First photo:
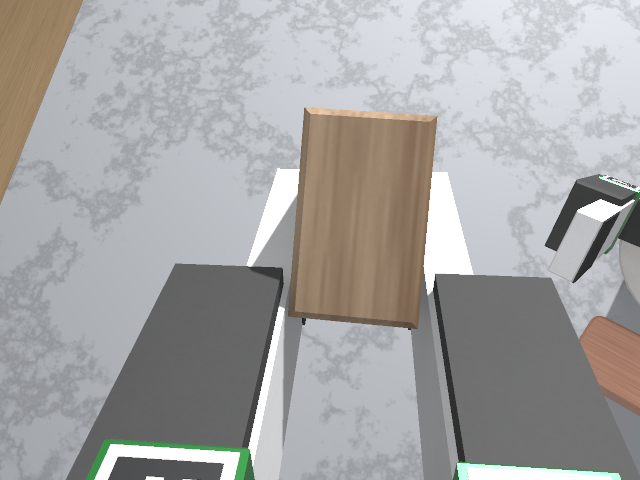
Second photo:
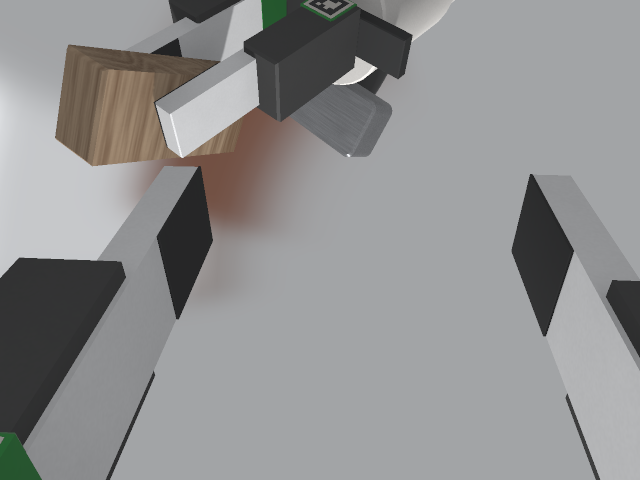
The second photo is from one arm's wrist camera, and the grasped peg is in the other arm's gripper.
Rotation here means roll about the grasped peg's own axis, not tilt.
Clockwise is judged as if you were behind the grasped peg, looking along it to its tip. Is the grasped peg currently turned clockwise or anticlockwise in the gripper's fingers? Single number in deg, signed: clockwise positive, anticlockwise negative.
+3
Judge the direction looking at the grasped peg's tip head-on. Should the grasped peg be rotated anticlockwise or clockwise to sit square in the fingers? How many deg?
Clockwise, 3°
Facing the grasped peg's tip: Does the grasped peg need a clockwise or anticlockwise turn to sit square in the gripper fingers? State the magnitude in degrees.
Clockwise, 3°
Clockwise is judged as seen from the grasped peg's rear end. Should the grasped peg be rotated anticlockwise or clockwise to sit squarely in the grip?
Anticlockwise
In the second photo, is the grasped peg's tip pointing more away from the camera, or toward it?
Toward
